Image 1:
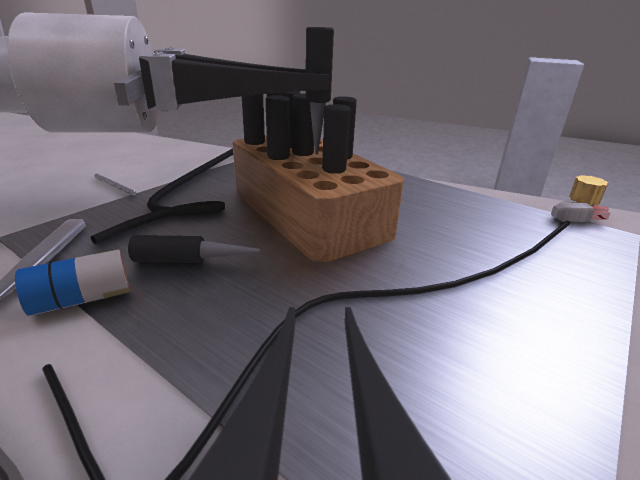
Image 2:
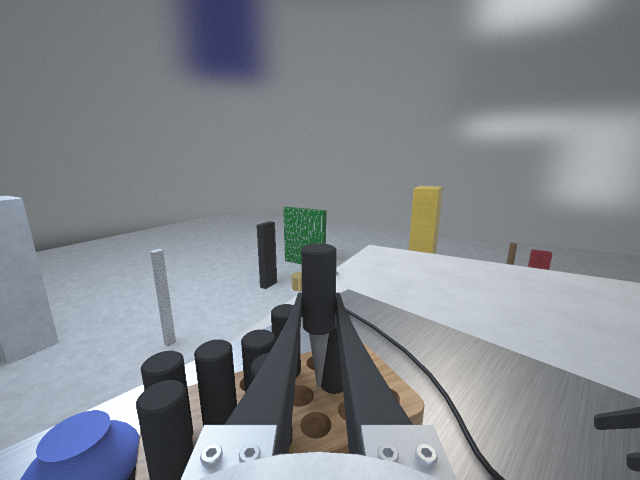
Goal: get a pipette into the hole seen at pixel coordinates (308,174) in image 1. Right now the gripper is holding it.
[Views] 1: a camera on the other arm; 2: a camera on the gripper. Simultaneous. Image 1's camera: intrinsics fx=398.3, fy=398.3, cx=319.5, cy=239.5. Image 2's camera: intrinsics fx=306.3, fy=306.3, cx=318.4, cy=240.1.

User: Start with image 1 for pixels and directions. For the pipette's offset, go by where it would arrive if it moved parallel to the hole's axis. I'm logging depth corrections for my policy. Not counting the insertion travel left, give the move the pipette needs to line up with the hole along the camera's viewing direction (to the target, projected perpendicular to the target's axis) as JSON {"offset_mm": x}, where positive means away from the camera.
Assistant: {"offset_mm": -19.8}
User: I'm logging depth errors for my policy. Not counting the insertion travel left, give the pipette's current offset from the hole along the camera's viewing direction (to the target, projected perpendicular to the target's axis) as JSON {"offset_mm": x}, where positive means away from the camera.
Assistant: {"offset_mm": 19.8}
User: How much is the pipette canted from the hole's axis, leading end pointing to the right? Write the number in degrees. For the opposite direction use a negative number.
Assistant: 0
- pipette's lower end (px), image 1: (316, 153)
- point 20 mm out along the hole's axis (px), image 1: (308, 147)
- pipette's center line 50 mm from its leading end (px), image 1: (318, 82)
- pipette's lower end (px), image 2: (318, 385)
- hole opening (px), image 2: (352, 410)
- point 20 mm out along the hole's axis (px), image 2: (353, 379)
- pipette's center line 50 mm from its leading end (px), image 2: (318, 307)
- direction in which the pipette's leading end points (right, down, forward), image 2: [0.00, 0.96, 0.26]
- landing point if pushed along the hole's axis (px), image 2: (318, 398)
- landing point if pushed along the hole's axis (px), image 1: (316, 165)
